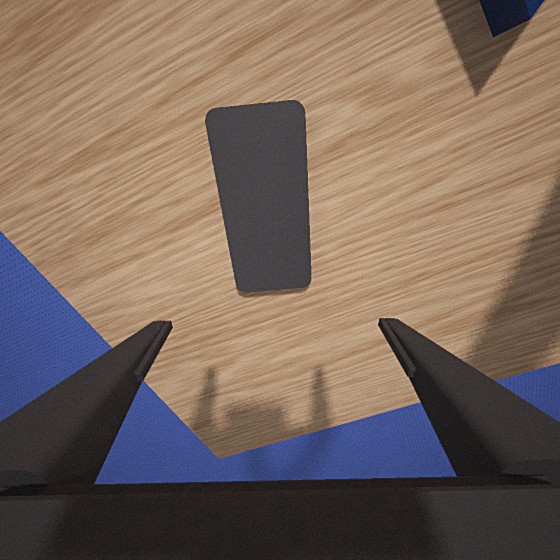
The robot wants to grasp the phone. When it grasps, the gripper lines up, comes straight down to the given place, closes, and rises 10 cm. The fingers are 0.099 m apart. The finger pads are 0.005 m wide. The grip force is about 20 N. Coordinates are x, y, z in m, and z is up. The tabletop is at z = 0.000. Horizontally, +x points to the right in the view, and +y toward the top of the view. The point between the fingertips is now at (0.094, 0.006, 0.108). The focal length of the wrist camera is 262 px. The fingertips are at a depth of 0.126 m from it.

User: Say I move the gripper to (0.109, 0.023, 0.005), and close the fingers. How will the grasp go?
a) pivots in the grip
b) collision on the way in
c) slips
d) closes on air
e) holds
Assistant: b

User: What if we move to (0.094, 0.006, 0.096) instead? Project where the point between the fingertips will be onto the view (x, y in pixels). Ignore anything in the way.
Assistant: (275, 309)

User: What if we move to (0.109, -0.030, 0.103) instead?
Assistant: (303, 369)

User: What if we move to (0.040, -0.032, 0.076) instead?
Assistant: (193, 341)

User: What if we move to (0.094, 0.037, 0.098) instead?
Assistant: (275, 255)
